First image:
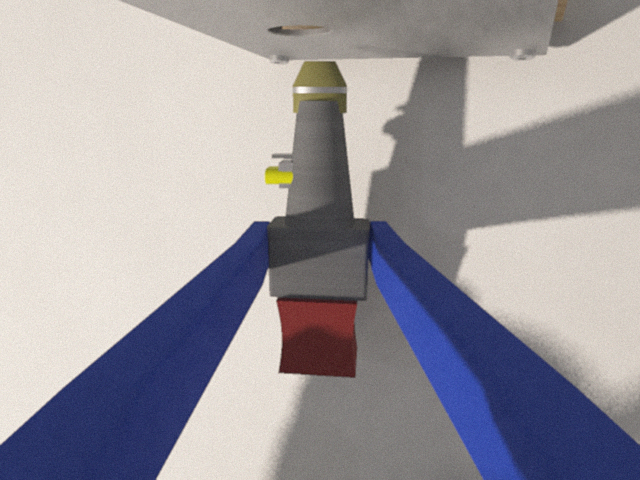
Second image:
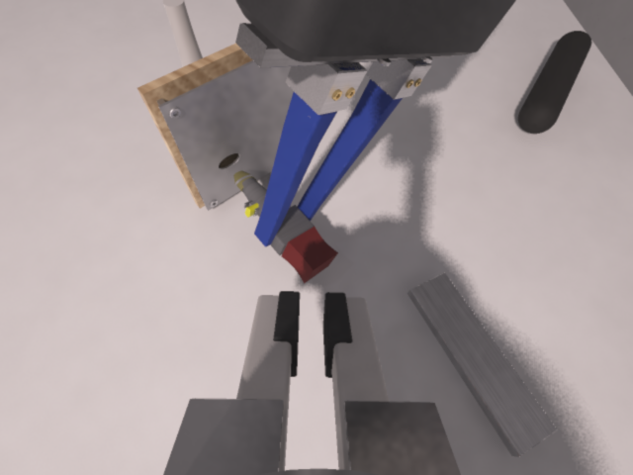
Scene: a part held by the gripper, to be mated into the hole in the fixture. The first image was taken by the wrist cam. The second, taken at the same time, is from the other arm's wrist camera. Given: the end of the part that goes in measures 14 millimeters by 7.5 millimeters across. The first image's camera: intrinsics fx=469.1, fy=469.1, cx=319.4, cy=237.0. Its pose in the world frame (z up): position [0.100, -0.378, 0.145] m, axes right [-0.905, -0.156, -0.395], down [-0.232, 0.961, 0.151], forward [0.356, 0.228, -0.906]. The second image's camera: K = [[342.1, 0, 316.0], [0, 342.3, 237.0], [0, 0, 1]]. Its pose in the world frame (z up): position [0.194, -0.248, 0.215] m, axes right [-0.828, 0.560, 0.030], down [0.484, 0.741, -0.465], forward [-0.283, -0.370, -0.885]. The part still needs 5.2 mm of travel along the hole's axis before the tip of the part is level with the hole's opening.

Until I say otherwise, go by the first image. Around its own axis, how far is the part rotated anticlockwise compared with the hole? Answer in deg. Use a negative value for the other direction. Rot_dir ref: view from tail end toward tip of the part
-17.4

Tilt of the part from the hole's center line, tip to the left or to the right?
Left

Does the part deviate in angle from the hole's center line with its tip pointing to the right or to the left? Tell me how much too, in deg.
Left, 3.4°

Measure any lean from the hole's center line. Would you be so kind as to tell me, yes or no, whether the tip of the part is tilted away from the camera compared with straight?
No

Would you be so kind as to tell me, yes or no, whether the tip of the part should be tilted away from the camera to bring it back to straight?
Yes

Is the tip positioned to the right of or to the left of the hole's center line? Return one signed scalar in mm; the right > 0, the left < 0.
+5.3

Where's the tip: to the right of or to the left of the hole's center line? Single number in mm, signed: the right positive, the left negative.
+5.3

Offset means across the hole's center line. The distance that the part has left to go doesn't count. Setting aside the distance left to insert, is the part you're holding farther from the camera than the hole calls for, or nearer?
Farther

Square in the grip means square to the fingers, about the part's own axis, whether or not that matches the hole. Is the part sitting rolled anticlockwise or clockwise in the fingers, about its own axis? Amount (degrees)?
Anticlockwise, 6.1°

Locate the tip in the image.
[319, 61]

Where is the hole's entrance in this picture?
[299, 31]

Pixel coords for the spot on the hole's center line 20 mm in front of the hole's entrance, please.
[295, 119]

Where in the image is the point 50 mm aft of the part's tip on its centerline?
[319, 250]

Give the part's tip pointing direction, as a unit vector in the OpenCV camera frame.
[0.00, -0.96, -0.29]

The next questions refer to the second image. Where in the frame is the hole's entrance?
[229, 161]

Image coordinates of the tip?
[238, 173]

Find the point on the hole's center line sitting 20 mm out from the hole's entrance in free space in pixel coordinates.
[247, 180]

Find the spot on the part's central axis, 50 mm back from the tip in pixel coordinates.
[285, 227]

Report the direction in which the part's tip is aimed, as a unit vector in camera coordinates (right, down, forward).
[-0.65, -0.73, 0.23]

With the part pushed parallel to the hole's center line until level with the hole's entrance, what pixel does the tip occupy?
[234, 168]

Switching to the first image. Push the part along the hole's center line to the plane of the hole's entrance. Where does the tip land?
[320, 39]
